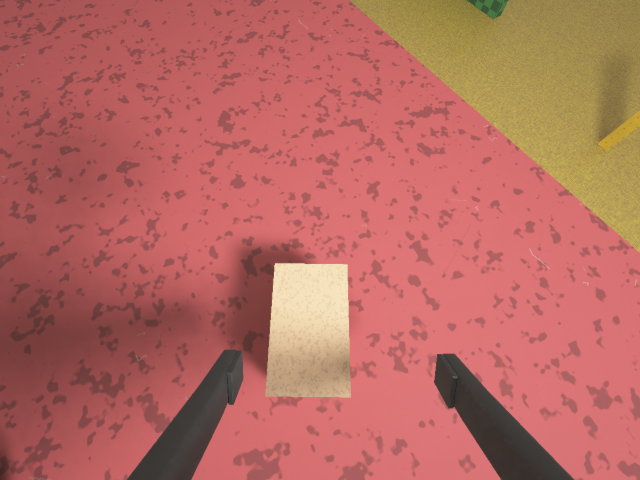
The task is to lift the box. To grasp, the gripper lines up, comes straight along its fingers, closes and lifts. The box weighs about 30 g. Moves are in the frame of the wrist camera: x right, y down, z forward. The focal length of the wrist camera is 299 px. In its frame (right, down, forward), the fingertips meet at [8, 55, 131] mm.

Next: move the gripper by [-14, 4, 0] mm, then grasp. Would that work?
No

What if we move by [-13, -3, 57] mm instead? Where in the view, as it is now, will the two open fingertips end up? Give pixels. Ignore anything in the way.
[245, 322] and [379, 324]

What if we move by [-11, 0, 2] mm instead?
[218, 362] and [407, 365]

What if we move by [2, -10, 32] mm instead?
[261, 321] and [415, 323]
